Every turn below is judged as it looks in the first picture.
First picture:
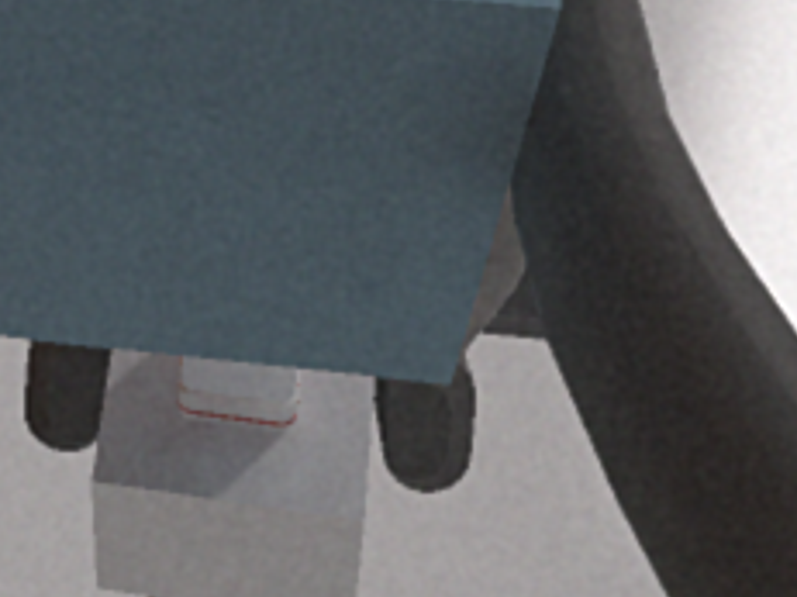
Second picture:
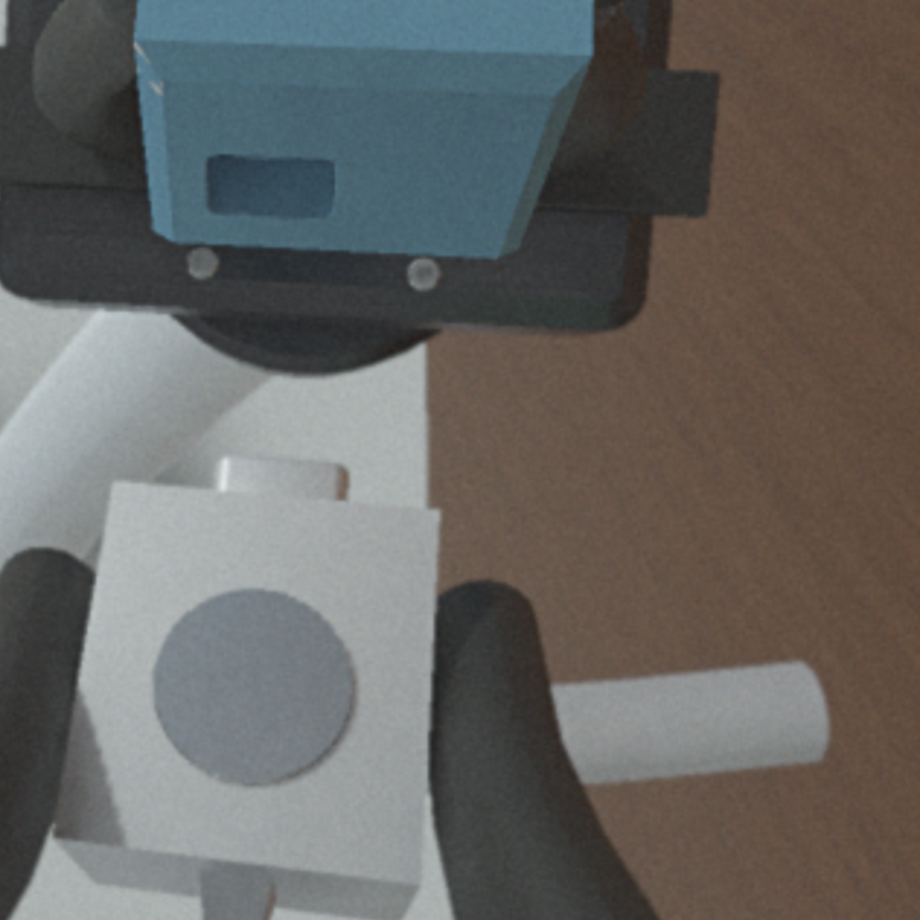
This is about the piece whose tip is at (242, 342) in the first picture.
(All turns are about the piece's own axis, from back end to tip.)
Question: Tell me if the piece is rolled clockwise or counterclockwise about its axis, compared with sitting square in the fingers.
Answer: Clockwise
